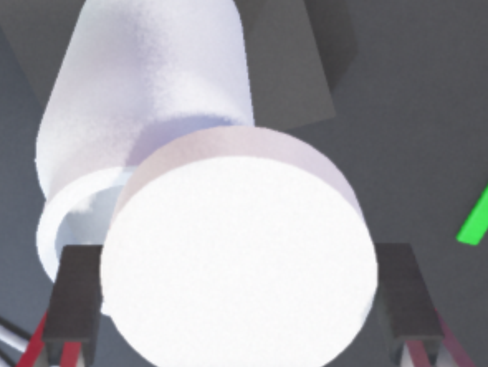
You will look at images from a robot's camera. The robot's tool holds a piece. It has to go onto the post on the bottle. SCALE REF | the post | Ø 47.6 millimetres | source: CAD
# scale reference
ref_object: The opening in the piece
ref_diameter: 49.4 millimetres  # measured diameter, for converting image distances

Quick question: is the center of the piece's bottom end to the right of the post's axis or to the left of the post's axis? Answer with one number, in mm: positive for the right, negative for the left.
22
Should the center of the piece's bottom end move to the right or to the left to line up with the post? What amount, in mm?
left, 22 mm
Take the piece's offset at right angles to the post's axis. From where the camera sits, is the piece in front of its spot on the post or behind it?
in front
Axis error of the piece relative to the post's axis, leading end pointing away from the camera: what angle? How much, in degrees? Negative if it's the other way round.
8
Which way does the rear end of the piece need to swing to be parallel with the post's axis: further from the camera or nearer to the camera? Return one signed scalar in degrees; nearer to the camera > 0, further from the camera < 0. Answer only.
-8
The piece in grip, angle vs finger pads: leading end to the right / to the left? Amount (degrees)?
right, 2°
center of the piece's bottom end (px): (236, 239)
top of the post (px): (137, 250)
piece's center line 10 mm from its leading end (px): (237, 268)
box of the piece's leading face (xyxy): [111, 125, 362, 341]
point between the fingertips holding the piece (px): (236, 255)
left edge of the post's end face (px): (40, 248)
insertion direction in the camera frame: [0.00, -0.46, 0.89]
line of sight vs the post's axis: 43°
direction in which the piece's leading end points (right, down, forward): [0.04, -0.33, 0.94]
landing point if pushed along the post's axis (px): (233, 198)
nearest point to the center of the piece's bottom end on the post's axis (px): (132, 293)
